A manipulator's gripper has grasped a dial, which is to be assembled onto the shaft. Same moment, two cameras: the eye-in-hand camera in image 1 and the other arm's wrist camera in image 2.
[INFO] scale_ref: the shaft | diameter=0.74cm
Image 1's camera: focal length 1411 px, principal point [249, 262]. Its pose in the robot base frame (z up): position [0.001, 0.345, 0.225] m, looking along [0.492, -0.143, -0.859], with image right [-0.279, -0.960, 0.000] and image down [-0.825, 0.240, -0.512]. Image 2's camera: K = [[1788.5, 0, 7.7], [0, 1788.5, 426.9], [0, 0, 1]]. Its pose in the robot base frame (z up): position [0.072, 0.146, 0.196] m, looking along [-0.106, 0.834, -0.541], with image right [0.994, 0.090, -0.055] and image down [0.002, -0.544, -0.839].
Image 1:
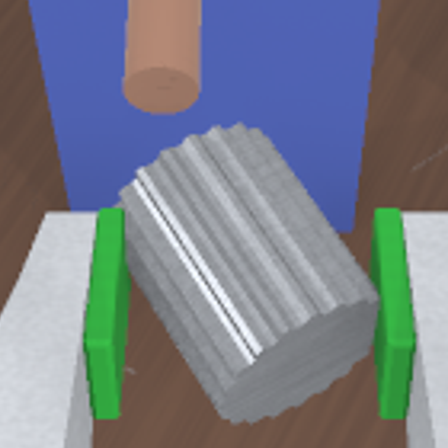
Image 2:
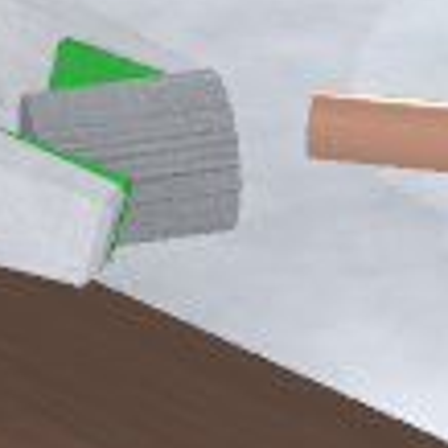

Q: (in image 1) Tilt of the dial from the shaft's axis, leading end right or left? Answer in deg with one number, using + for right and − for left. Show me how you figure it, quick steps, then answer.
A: Leading end at [190, 190]
20 mm back along its center line: [299, 353]
If it were straight, that would be at [185, 379]
The difference has a component of 114.3 px right
At about 11.24 px/mm, that's 114.3 / 11.24 = 10.2 mm
Its rear end leans asin(10.2 / 20) = 31° that way, so its leading end points left
Answer: -31

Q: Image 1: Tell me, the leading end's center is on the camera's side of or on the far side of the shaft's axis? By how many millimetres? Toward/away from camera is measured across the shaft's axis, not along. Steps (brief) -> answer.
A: Image 1: leading end at [190, 190], shaft at [161, 91]
Image 2: leading end at [220, 149], shaft at [313, 124]
Let g be the gap along the axis, d the offset away from image 1's camera, and s the offset to the right in image 1
s ≈ 3.1 mm
In image 1 it looks 9.2 mm out along the axis: 0.79 g + 0.61 d - 0.01 s = 9.2
In image 2 it looks 3.7 mm across the axis (down is positive): 0.89 d + 0.46 s = 3.7
Solving: g = 9.7 mm, d = 2.6 mm
Answer: far side, 2.6 mm
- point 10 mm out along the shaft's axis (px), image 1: [157, 176]
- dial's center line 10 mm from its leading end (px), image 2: [131, 162]
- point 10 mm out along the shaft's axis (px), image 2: [225, 115]
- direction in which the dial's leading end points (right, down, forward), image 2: [0.98, -0.15, 0.09]
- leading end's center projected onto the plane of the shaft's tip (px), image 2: [306, 159]
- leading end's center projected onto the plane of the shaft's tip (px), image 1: [192, 108]
